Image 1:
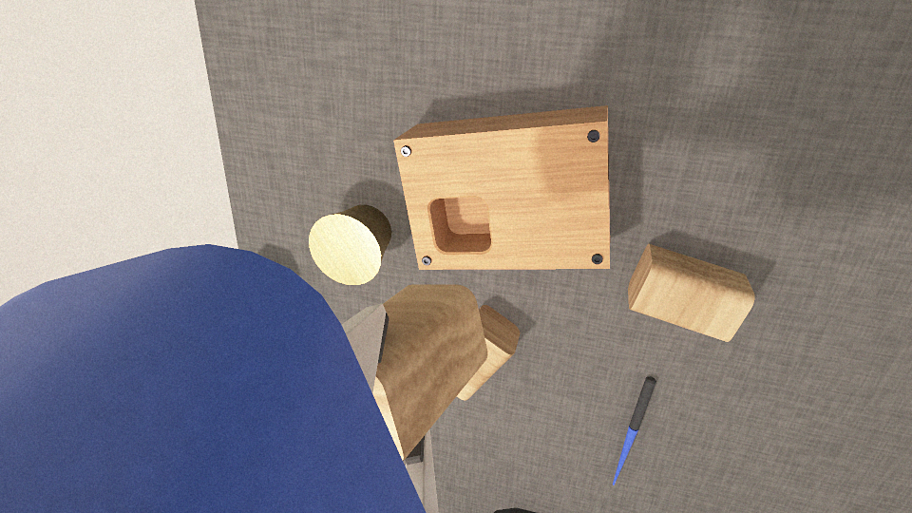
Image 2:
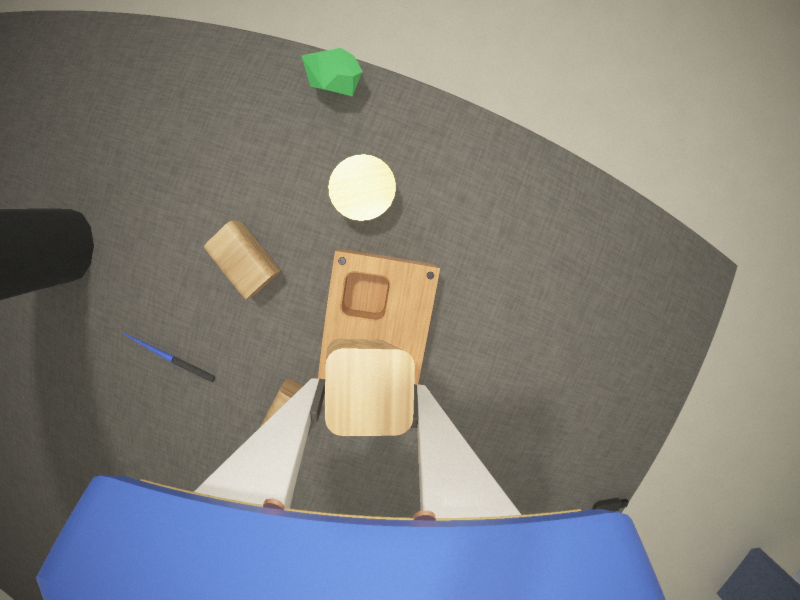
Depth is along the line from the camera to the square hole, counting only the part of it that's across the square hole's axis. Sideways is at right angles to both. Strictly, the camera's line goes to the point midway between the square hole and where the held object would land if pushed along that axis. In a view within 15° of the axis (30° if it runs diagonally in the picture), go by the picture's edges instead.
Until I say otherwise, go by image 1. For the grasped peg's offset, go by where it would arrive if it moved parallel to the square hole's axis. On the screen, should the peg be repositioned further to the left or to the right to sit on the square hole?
It should be repositioned further to the left.

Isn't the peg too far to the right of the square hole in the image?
Yes

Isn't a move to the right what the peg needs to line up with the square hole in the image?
No

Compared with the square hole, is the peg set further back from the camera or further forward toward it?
Further forward

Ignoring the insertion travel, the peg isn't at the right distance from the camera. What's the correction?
Move it farther from the camera.

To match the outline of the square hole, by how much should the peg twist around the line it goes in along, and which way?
Clockwise, 7°.

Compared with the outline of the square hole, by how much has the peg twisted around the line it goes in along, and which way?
Anticlockwise, 7°.

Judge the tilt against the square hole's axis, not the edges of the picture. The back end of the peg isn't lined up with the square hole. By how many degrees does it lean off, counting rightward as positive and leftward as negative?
-13°

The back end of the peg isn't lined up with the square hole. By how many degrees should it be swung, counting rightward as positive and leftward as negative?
+13°
